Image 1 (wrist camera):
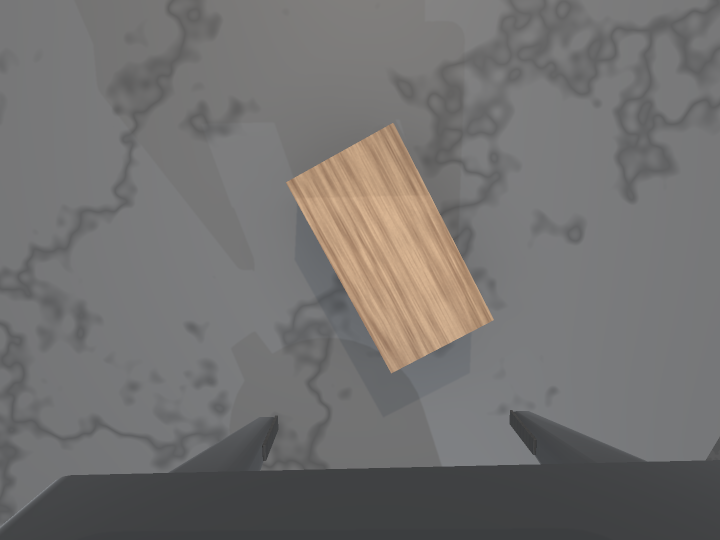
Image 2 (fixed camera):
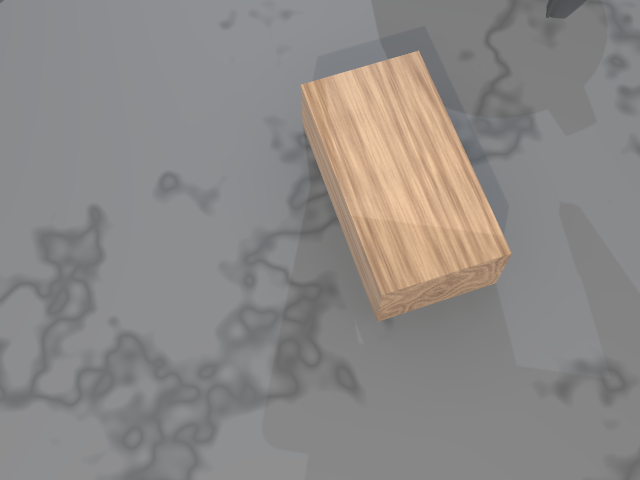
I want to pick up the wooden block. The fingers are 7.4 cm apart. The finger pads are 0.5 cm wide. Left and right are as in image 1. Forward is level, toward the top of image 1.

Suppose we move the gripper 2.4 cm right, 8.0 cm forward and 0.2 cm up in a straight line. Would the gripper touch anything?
No
